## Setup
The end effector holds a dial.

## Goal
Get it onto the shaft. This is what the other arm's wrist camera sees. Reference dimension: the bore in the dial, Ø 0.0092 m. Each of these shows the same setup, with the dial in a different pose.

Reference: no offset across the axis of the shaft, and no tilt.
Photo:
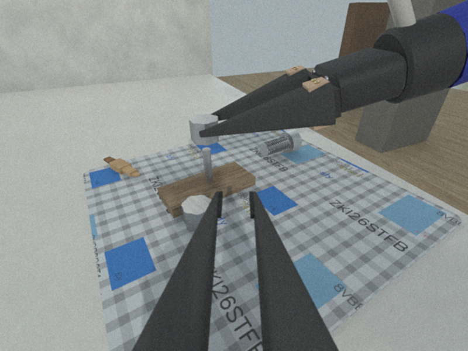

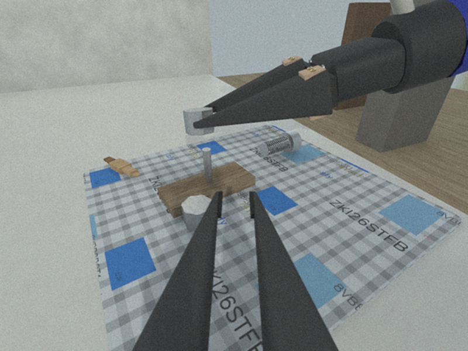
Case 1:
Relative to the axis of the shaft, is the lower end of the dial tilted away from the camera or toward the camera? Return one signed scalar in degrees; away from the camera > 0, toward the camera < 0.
-10
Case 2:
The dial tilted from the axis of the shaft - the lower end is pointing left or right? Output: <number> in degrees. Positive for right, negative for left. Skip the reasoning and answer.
+1
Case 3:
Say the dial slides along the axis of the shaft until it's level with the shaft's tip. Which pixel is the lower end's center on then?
(202, 150)

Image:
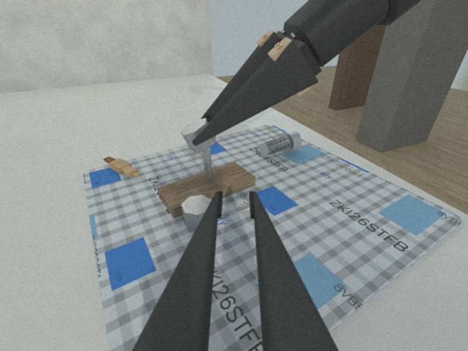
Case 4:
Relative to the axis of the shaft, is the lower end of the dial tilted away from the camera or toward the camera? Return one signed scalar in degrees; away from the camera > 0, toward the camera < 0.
+1
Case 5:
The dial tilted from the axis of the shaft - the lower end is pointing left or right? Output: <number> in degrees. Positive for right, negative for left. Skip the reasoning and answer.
+23
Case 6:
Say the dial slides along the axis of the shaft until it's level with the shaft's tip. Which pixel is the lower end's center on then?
(204, 150)

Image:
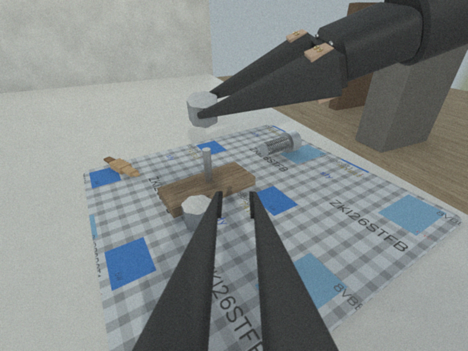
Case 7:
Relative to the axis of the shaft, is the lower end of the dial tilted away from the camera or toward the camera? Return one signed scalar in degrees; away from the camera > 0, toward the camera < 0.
+17
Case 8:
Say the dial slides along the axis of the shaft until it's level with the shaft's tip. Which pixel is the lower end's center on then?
(206, 147)

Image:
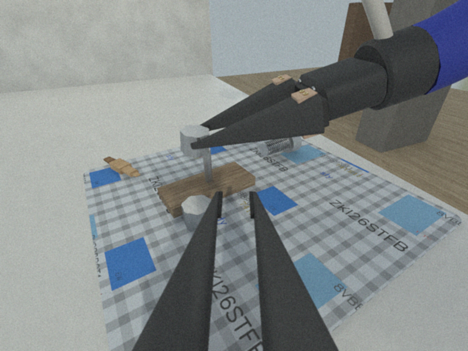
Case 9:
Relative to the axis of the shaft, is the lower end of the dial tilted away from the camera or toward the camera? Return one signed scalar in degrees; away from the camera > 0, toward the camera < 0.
+3
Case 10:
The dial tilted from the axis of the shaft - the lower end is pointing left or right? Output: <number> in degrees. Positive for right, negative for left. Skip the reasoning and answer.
-6
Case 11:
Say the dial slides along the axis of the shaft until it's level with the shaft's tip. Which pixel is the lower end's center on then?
(195, 152)

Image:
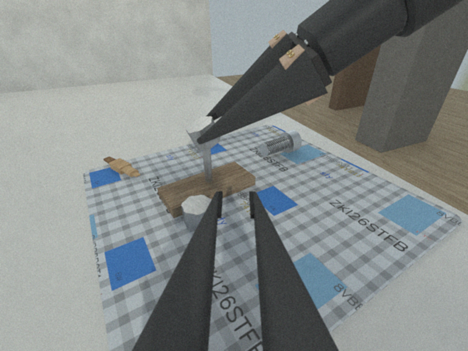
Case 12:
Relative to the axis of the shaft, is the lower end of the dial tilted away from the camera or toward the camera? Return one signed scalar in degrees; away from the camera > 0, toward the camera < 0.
+4
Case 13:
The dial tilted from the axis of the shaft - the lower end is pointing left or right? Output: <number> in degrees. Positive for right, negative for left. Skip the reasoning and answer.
+21
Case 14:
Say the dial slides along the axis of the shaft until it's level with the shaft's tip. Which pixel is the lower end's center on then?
(209, 149)

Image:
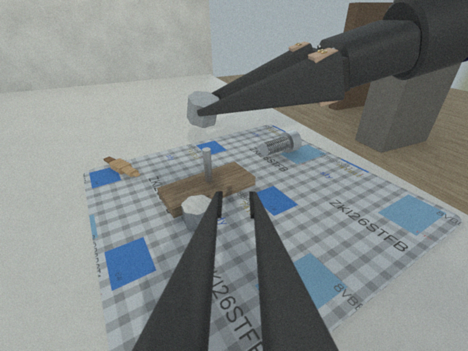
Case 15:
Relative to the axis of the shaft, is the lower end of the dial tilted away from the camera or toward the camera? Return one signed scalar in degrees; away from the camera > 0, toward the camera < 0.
+16
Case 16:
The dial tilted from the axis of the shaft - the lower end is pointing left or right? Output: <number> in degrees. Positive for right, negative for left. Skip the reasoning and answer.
-10
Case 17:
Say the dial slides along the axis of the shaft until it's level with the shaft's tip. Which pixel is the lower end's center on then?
(204, 149)

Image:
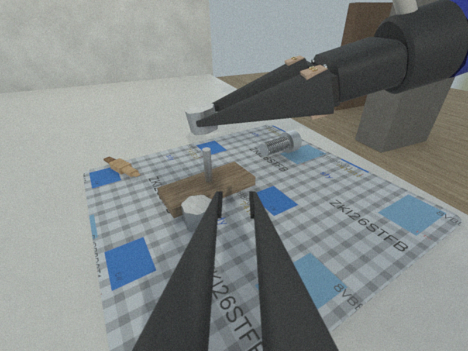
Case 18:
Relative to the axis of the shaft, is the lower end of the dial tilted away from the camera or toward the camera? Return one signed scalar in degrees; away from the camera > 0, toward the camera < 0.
-2
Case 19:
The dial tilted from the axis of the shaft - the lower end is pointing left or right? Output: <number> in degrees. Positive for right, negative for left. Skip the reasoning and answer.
+9
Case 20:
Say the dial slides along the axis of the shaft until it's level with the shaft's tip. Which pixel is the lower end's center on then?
(206, 147)
